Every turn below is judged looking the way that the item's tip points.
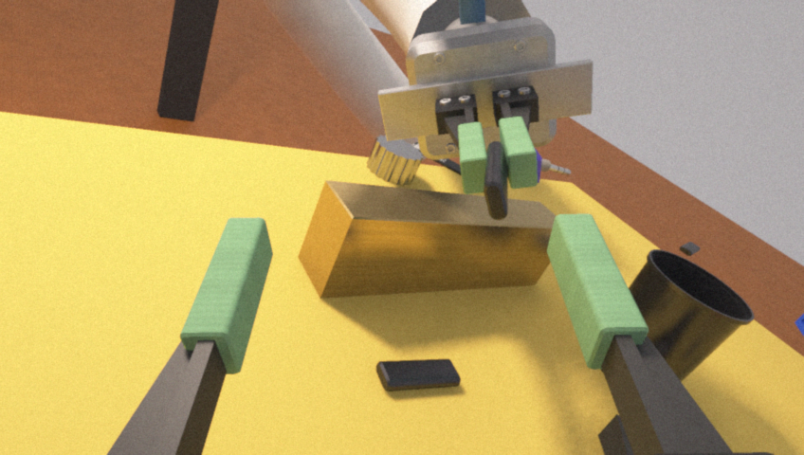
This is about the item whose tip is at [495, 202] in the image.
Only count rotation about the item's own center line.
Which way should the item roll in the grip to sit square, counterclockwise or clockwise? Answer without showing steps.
Counterclockwise
